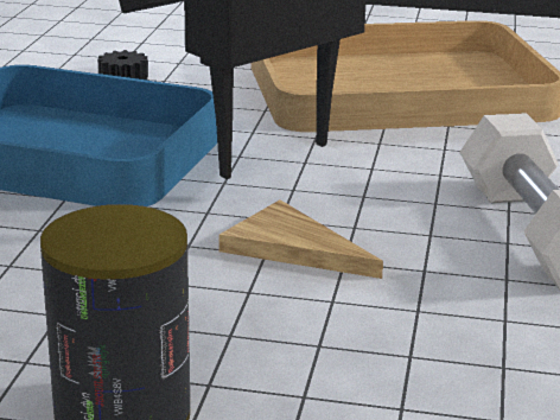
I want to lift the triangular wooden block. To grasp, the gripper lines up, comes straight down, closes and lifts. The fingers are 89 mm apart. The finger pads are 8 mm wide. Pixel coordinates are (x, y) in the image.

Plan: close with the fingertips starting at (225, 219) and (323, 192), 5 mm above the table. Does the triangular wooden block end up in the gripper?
No.
